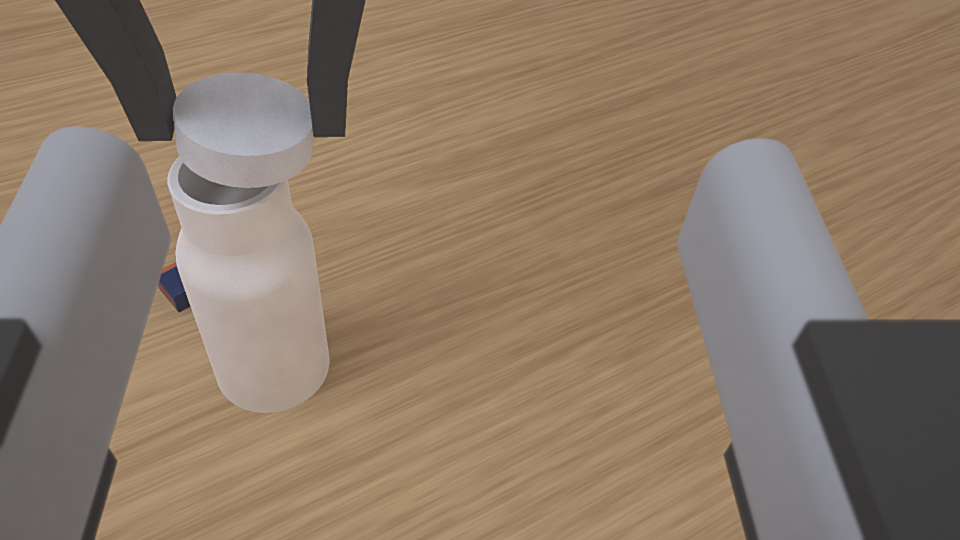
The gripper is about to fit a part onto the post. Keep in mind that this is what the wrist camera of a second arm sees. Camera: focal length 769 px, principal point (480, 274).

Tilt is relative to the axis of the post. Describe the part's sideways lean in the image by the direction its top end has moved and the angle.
Right, 8°
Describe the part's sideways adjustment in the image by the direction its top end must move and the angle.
Left, 8°
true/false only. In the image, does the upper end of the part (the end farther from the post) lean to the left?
false
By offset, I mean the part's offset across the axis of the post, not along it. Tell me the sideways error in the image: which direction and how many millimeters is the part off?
Right, 7.5 mm
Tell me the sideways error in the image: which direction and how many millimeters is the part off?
Right, 7.5 mm
